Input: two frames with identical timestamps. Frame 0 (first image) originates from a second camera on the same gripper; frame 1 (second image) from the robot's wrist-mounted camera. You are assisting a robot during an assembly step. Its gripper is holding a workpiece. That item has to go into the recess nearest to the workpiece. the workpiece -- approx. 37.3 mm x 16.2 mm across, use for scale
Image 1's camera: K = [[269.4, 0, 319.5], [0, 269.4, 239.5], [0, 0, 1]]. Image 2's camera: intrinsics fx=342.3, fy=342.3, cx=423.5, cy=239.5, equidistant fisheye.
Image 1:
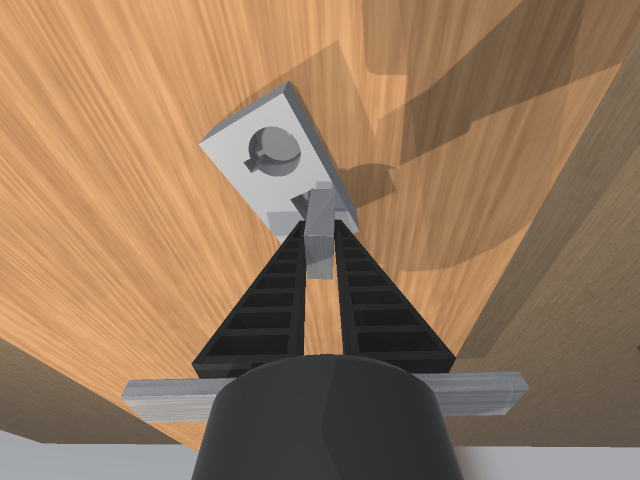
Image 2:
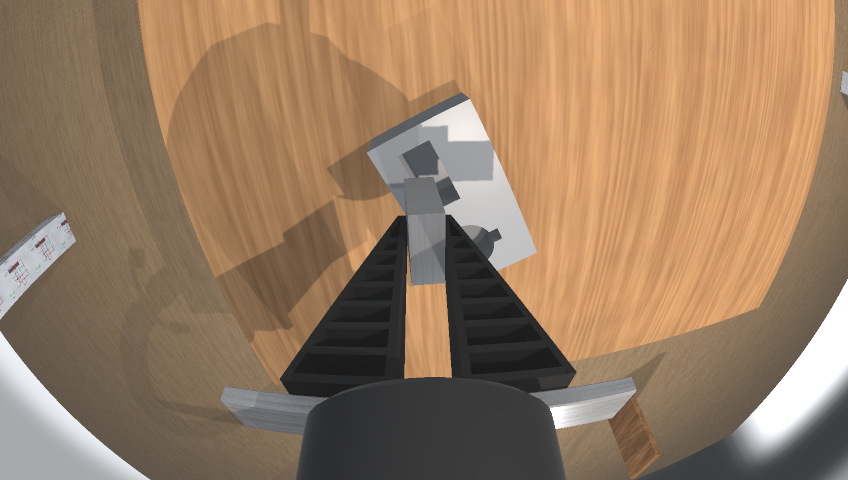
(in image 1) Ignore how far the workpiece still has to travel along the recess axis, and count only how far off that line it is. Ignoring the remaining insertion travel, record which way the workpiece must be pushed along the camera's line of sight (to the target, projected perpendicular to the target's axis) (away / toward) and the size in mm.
Away, 13.3 mm
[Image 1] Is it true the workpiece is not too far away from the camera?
Yes
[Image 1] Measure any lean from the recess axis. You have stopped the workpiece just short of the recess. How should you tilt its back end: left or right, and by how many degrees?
Right, 3°
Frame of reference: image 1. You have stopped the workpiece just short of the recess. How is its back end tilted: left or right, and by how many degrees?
Left, 3°
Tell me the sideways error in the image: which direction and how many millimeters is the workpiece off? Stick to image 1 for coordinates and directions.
Right, 6.3 mm
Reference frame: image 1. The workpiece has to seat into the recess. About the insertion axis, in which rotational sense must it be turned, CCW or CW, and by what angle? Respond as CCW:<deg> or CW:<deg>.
CCW:26
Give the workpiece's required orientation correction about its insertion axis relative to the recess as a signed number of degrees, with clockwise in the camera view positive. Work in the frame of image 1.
-26°
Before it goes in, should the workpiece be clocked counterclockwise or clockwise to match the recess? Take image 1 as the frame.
counterclockwise
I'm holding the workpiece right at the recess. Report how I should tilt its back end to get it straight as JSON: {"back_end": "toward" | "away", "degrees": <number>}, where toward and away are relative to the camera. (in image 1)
{"back_end": "toward", "degrees": 2}
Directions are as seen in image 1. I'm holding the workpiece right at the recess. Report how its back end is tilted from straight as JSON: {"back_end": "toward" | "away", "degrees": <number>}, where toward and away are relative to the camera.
{"back_end": "away", "degrees": 2}
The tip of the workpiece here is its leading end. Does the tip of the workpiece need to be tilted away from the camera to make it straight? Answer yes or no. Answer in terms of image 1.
yes
